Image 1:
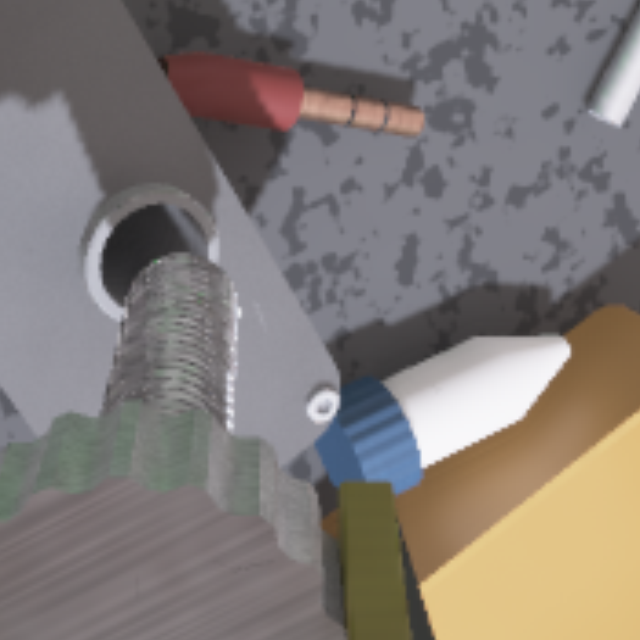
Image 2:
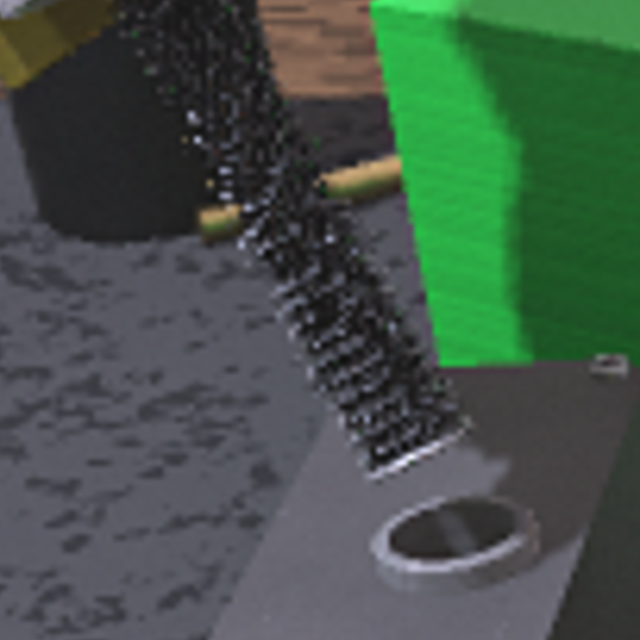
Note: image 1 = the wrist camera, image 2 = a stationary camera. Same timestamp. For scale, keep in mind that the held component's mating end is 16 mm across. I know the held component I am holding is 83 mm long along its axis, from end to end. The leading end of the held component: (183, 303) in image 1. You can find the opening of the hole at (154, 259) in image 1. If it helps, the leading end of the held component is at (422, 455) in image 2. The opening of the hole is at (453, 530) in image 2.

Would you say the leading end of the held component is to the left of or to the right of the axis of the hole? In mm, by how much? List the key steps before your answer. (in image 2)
Tip at (422, 455), hole at (453, 530)
Gap along the axis ≈ 11.8 mm
Pushed straight in, it lands at (438, 538)
Its miss has a component of 15.8 px to the left
Scale that way ≈ 7.78 px/mm
Offset = 15.8 / 7.78 = 2.0 mm
Final answer: left, 2.0 mm

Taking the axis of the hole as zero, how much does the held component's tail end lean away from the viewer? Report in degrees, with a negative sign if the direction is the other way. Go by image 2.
19

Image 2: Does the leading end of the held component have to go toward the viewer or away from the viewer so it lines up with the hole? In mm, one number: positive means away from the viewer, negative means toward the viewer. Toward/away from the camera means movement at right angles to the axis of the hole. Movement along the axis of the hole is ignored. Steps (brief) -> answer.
Image 2: tip at (422, 455), hole at (453, 530)
Image 1: tip at (183, 303), hole at (154, 259)
Let g be the gap along the axis, d the offset away from image 2's camera, and s the offset to the right in image 2
s ≈ -2.0 mm
In image 2 it looks 10.1 mm out along the axis: 0.9 g + 0.43 d = 10.1
In image 1 it looks 7.1 mm out along the axis: 0.49 g - 0.87 d - 0.05 s = 7.1
Solving: g = 11.9 mm, d = -1.4 mm
Final answer: 1.4

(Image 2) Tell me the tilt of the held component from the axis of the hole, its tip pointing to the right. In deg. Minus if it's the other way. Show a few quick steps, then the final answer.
Tip at (422, 455)
50 mm back along its center line: (224, 93)
If it were straight, that would be at (344, 74)
The difference has a component of 124.6 px to the left
At about 8.35 px/mm, that's 124.6 / 8.35 = 14.9 mm
Its tail end leans asin(14.9 / 50) = 17° that way, so its tip points to the right
Final answer: 17
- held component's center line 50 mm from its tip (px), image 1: (157, 482)
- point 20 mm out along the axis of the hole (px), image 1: (208, 307)
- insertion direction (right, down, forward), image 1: [-0.43, -0.24, 0.87]
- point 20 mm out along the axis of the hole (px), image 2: (425, 389)
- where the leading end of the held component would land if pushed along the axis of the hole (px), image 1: (152, 275)
